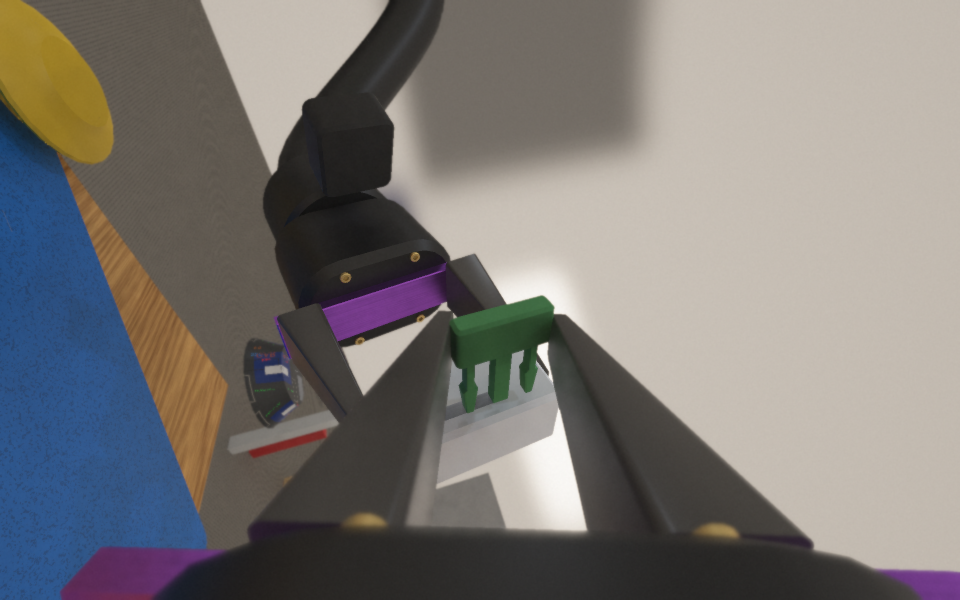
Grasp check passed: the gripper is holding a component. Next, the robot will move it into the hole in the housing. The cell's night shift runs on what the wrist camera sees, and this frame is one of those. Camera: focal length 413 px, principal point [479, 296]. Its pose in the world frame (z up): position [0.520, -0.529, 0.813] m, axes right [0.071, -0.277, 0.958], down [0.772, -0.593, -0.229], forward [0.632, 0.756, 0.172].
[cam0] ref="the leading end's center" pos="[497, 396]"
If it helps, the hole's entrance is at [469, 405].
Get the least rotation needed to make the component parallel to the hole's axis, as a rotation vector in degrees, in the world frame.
[0, 0, 0]
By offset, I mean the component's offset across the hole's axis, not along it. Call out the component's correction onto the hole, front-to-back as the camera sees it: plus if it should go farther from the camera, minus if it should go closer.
-1 mm
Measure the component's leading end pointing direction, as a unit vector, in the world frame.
[1.00, 0.00, -0.09]
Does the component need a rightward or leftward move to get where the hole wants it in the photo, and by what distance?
Leftward, 9 mm
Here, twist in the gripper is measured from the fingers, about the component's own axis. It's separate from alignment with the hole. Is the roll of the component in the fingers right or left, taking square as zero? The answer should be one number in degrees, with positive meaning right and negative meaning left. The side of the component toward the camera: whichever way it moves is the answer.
25
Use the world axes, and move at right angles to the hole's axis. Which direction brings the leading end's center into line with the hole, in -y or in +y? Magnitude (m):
0.002 m +y
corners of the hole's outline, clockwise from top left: [428, 413], [501, 386], [508, 397], [433, 425]
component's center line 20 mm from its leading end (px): [500, 354]
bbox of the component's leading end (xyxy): [462, 381, 532, 413]
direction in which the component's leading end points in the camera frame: [-0.02, 0.79, 0.61]
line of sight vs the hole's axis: 37 deg
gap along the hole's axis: 0.003 m
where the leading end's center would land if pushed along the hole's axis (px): [497, 403]
